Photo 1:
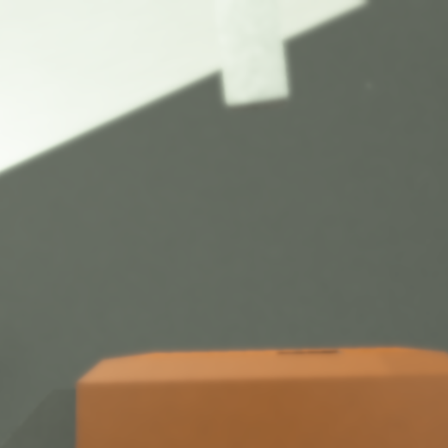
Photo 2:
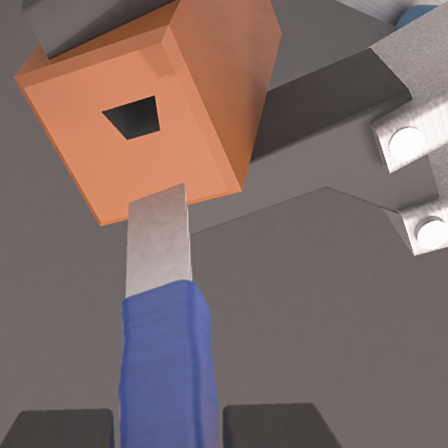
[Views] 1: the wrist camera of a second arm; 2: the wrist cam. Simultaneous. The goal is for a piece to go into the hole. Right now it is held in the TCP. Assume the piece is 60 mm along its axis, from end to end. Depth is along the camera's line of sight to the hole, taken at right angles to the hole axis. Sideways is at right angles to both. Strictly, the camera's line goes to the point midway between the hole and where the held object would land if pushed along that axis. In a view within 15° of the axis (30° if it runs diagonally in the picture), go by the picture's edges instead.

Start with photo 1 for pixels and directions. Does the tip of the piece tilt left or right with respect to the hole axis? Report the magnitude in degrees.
Right, 5 deg
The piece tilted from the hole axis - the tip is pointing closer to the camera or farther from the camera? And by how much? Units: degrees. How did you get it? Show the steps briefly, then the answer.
If it were straight, the piece would be seen about 108° from end-on
It's seen about 96° from end-on
Its tail end leans 108 - 96 = 12° closer to the camera, so its tip points farther from the camera
Answer: Farther, 12 deg
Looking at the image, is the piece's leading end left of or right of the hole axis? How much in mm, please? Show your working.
Tip at [258, 105], hole at [308, 352]
Gap along the axis ≈ 15.6 mm
Pushed straight in, it lands at [262, 356]
Its miss has a component of 45.9 px left
Scale that way ≈ 15.5 px/mm
Offset = 45.9 / 15.5 = 3.0 mm
Answer: Left, 3.0 mm
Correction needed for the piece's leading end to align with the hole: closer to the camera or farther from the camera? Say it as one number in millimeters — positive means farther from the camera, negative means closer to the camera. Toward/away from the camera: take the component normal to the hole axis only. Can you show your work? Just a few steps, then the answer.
Photo 1: tip at [258, 105], hole at [308, 352]
Photo 2: tip at [163, 205], hole at [135, 119]
Let g be the gap along the axis, d the offset away from photo 1's camera, and s the offset to the right in photo 1
s ≈ -3.0 mm
In photo 1 it looks 15.4 mm out along the axis: 1.0 g + 0.02 d = 15.4
In photo 2 it looks 6.3 mm across the axis (right is positive): -0.69 d - 0.73 s = 6.3
Solving: g = 15.5 mm, d = -6.0 mm
Answer: 6.0
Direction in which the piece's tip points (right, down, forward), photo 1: [0.11, 0.99, 0.10]
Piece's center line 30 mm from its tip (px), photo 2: [168, 435]
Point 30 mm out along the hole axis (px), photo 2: [58, 284]
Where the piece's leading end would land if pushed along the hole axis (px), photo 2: [191, 128]
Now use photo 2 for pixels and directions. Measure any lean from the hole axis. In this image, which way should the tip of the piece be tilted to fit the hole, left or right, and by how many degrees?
Right, 12 degrees
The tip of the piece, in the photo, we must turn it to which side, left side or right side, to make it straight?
right
